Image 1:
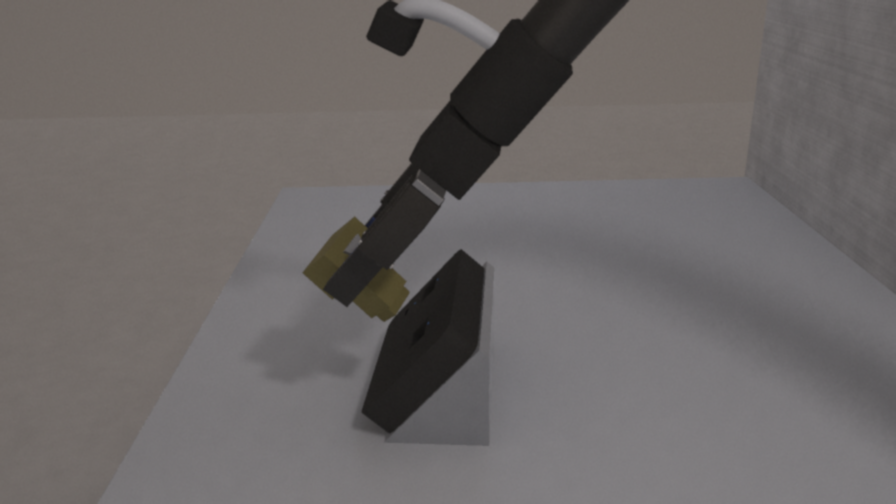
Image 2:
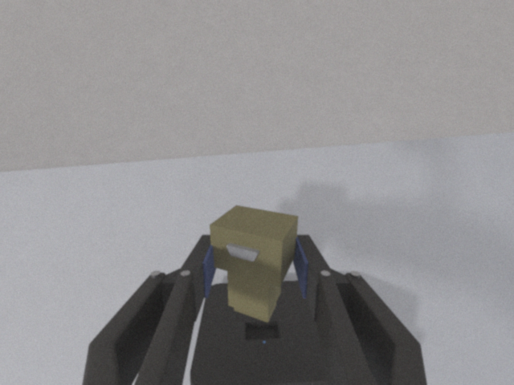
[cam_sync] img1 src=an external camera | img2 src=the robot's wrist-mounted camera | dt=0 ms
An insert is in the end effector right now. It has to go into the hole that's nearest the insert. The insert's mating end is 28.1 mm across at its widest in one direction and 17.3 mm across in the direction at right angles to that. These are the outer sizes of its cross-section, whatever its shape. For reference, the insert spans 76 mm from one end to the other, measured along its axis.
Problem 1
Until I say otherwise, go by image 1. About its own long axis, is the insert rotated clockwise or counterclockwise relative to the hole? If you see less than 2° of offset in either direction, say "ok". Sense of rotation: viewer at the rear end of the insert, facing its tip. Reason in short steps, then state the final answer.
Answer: Across its tip, its midline runs from (390, 318) to (404, 296)
Matched to the hole, that would run from (395, 314) to (399, 300)
So it's rolled about 27° clockwise
=> Clockwise
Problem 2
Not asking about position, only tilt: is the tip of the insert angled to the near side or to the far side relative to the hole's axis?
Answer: Far side
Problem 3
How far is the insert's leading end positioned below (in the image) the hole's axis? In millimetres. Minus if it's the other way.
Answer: -6.0
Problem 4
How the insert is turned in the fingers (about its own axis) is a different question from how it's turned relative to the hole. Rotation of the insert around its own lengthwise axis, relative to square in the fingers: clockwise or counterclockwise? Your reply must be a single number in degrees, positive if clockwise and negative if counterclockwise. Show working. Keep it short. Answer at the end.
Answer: Across its tip, its midline runs from (390, 318) to (404, 296)
Square in the fingers, that would run from (394, 315) to (400, 299)
So it's rolled about 24° clockwise
=> 24
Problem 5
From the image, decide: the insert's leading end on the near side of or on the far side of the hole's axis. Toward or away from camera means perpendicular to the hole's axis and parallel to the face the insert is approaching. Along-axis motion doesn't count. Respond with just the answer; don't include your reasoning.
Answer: Near side
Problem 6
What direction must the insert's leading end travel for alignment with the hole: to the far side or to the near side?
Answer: Far side
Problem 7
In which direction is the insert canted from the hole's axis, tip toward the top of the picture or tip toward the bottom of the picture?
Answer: Down
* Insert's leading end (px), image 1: (397, 307)
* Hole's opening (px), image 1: (418, 333)
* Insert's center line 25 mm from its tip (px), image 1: (375, 286)
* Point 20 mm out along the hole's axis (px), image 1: (400, 318)
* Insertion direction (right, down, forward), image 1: [0.76, 0.62, 0.20]
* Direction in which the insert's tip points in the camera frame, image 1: [0.71, 0.67, 0.22]
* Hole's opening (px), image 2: (262, 329)
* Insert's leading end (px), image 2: (255, 308)
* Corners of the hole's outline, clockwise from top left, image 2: (245, 321), (278, 320), (281, 337), (245, 339)
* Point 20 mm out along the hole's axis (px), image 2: (263, 309)
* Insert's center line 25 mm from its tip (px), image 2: (255, 282)
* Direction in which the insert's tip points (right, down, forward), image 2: [-0.01, 0.94, 0.33]
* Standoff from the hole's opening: 29.8 mm
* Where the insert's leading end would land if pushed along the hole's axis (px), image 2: (255, 339)
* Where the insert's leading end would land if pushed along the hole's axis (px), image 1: (425, 329)
